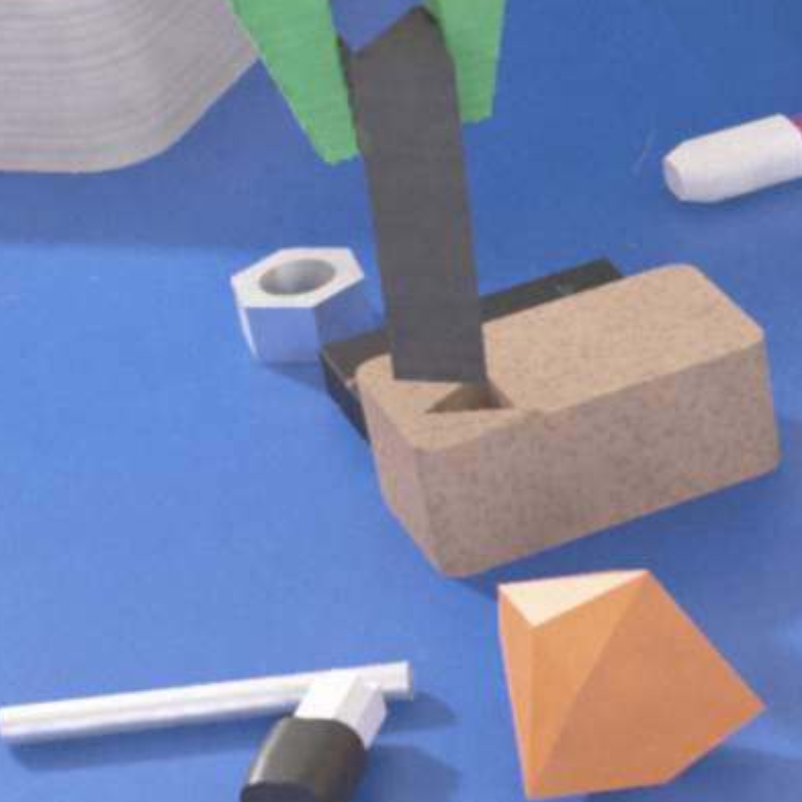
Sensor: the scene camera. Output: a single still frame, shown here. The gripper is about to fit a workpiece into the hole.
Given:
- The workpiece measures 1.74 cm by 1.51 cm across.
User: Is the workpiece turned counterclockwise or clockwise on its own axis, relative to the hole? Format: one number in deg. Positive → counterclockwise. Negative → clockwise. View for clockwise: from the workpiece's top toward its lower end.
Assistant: -1
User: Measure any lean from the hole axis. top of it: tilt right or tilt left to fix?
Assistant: left
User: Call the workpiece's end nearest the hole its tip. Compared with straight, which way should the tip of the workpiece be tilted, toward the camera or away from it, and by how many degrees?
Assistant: Toward the camera, 15°
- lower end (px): [445, 363]
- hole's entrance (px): [473, 397]
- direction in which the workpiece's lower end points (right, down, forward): [-0.03, 0.67, 0.74]
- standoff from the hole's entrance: 8.4 mm
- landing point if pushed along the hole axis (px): [453, 403]
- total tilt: 16 deg
